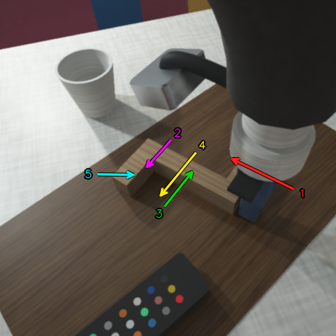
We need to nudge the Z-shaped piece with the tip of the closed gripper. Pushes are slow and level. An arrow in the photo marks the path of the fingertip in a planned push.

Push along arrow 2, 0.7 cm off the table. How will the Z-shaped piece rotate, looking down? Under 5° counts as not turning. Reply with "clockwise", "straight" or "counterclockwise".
counterclockwise
